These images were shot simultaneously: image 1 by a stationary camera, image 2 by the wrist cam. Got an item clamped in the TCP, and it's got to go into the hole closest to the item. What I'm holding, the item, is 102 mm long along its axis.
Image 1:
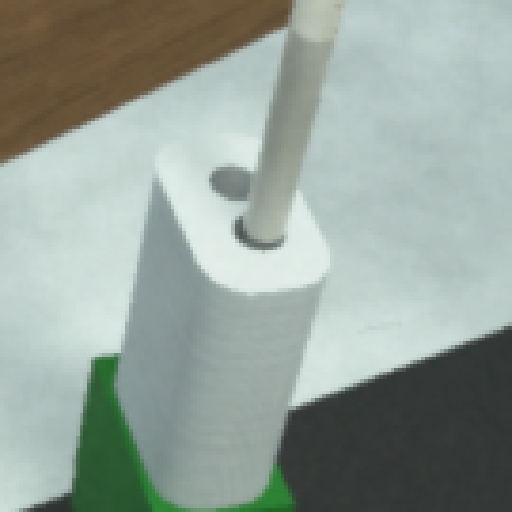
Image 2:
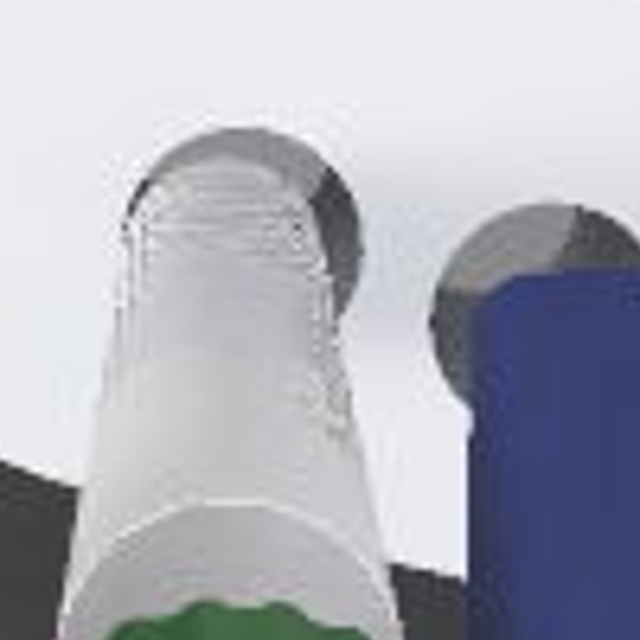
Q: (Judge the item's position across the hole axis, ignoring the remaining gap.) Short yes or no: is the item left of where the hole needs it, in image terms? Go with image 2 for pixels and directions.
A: Yes
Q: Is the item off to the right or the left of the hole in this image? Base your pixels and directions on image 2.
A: The left
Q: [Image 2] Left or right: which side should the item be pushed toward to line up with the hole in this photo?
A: right
